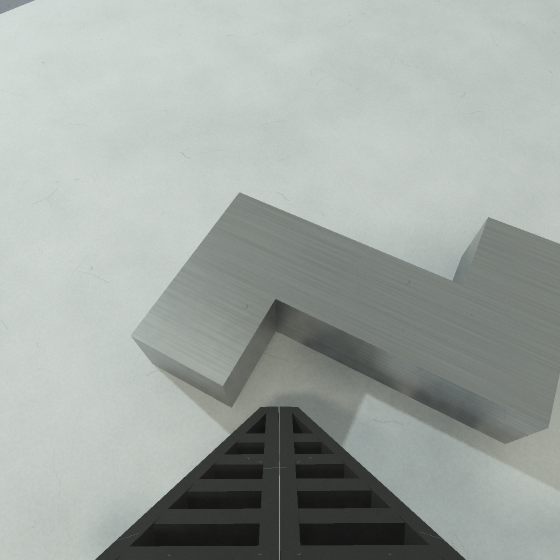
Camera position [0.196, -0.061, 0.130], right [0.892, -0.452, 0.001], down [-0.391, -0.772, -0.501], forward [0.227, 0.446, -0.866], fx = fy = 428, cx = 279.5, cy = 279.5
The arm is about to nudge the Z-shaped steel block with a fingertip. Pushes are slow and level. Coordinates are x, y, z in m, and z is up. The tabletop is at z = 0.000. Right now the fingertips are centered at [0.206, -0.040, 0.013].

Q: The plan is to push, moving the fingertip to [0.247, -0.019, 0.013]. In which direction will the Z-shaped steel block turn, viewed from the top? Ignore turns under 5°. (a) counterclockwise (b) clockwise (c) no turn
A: c

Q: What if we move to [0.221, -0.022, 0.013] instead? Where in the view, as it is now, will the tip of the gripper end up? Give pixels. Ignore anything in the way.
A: [296, 344]

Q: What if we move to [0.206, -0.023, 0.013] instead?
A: [251, 369]

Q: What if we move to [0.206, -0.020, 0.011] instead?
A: [247, 364]
